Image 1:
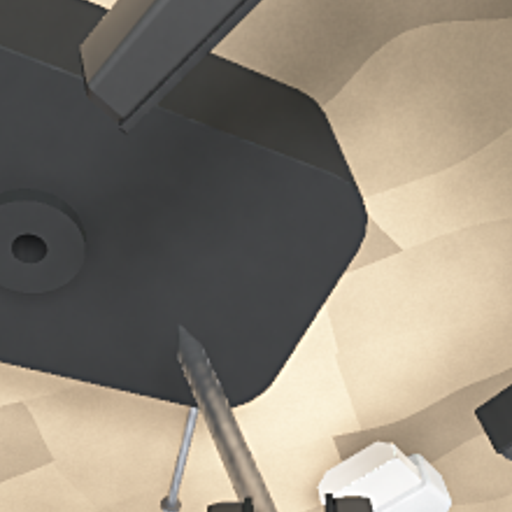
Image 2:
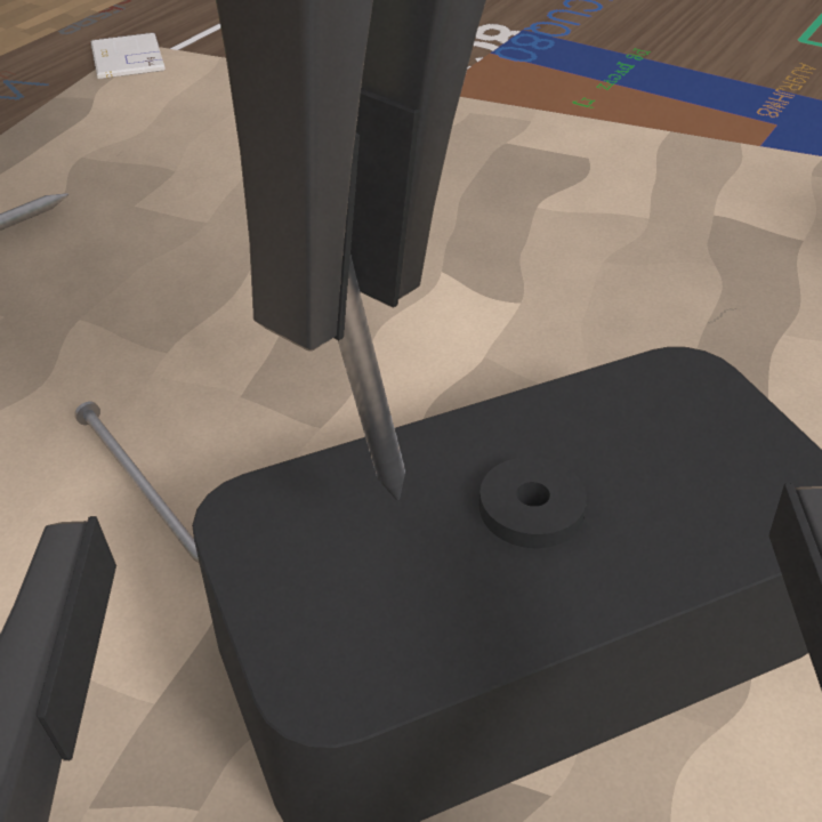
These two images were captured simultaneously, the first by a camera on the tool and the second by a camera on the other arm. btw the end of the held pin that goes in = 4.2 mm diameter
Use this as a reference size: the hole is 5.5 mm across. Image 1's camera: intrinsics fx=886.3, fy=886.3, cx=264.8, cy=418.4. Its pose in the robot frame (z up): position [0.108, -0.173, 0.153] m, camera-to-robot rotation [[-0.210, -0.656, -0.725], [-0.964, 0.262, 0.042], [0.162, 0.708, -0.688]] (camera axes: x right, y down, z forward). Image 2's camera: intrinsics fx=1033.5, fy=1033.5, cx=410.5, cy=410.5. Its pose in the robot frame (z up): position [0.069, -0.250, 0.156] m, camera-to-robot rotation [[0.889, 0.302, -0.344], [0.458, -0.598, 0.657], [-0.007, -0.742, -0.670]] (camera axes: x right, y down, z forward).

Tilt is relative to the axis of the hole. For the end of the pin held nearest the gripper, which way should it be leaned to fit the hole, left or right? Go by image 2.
right

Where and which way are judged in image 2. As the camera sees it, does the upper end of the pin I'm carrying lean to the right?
No

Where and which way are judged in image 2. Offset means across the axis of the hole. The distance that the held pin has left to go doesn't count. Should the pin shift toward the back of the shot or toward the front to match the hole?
Toward the back

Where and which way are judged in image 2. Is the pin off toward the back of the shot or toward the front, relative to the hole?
Toward the front

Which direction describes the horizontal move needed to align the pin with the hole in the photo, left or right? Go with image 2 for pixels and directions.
Right

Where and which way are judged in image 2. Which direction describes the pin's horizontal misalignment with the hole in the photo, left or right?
Left

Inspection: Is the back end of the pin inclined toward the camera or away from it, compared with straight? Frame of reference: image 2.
The back end is inclined 7.5° toward the camera.

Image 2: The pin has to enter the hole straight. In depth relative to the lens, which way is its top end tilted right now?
Toward the lens
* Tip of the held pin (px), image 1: [178, 325]
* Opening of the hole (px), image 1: [29, 249]
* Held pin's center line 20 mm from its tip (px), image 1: [217, 412]
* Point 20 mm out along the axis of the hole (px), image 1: [26, 330]
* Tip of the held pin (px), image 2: [397, 498]
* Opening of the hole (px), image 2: [533, 494]
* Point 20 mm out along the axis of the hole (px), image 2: [542, 401]
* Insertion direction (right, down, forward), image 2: [0.01, 0.74, 0.67]
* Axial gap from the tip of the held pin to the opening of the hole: 10 mm
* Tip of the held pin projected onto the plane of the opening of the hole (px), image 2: [398, 543]
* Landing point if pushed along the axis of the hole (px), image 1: [173, 287]
